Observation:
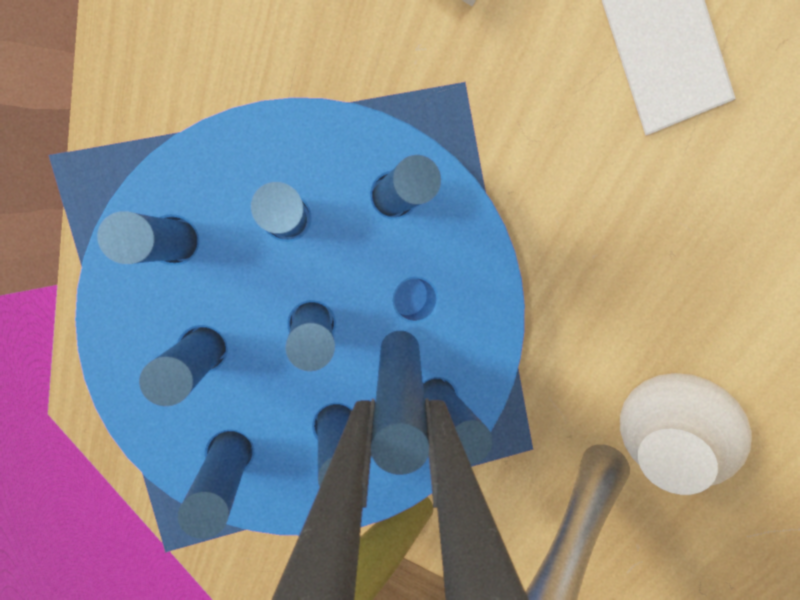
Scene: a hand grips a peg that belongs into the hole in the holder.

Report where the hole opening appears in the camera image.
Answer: [415, 299]
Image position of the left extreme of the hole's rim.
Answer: [394, 300]
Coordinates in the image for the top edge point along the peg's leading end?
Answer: [400, 330]
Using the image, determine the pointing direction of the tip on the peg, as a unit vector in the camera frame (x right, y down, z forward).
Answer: [0.00, -0.28, 0.96]
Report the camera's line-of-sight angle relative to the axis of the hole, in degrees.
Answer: 12
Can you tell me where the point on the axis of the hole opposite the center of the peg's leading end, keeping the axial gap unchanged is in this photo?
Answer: [423, 303]
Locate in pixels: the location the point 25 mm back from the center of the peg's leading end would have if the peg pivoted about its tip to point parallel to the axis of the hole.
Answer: [413, 365]
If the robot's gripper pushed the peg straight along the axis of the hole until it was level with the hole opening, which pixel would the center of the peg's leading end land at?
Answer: [394, 341]
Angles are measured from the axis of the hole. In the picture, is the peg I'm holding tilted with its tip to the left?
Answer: No
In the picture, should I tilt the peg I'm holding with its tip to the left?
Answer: Yes
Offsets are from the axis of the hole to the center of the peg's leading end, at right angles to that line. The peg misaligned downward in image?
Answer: Yes
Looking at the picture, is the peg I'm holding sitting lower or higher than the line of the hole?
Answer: lower
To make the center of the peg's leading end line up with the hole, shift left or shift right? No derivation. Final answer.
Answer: right
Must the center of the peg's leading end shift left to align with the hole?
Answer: no
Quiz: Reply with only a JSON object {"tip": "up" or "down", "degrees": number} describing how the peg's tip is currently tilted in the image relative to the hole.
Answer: {"tip": "up", "degrees": 11}
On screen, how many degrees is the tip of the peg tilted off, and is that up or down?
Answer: 11°, up
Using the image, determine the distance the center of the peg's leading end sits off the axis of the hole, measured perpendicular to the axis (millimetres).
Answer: 17.0
